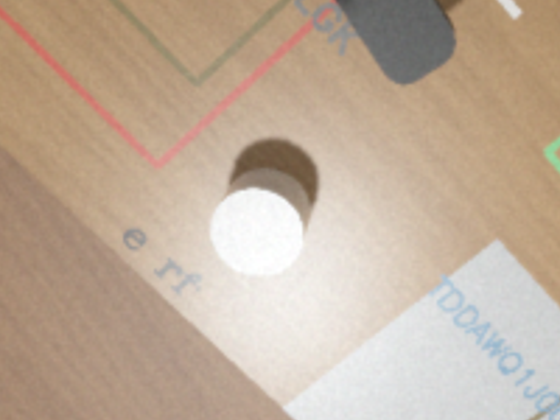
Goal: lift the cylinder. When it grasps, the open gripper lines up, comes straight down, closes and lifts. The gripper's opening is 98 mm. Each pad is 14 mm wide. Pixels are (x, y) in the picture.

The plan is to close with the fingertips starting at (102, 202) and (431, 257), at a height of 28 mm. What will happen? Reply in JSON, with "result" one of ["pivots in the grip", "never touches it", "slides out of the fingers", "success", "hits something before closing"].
{"result": "never touches it"}
